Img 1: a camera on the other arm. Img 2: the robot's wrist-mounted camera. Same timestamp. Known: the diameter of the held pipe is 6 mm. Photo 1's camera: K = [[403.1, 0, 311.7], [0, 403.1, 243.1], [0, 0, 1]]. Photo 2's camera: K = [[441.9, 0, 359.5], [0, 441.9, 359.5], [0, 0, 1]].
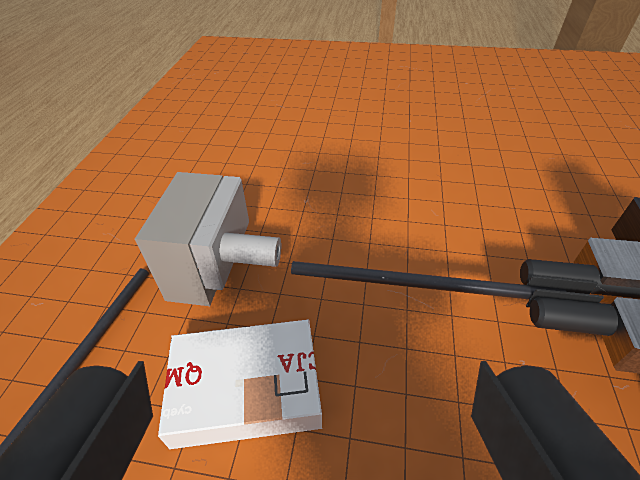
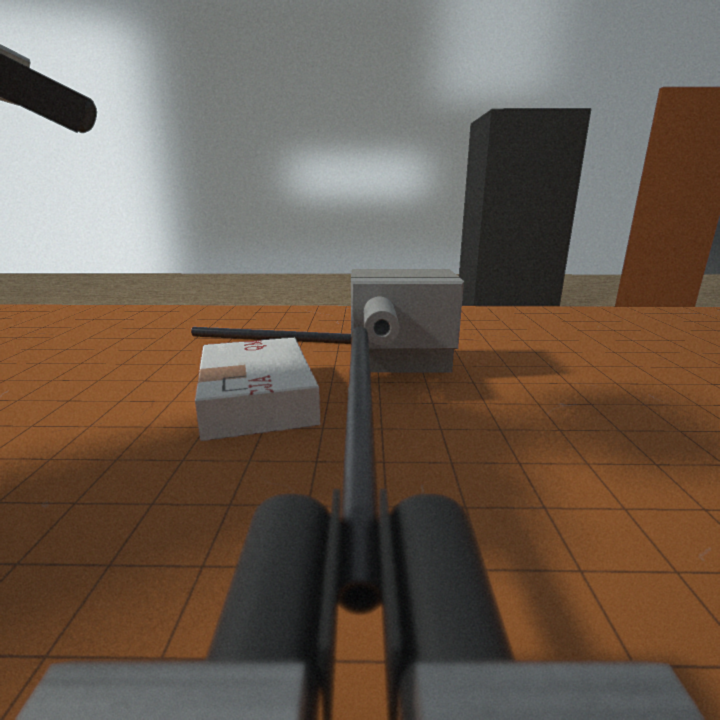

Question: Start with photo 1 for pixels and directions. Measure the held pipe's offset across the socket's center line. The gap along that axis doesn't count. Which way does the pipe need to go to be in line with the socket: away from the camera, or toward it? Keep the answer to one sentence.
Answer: It needs to go away from the camera.

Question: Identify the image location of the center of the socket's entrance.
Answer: [278, 252]

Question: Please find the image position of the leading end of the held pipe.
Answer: [292, 267]

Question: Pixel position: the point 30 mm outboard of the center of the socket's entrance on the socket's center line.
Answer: [342, 258]

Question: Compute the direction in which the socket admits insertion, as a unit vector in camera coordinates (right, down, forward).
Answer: [-0.99, -0.10, 0.12]

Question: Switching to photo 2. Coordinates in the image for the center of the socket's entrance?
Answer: [381, 328]

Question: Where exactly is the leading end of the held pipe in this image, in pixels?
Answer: [360, 334]

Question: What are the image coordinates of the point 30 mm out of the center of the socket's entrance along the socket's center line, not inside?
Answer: [386, 354]

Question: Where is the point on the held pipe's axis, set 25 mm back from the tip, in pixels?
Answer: [360, 357]

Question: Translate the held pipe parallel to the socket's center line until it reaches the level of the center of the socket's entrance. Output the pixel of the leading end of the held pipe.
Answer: [360, 327]

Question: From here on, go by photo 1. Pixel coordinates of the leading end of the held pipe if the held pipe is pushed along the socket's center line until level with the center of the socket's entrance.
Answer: [274, 265]
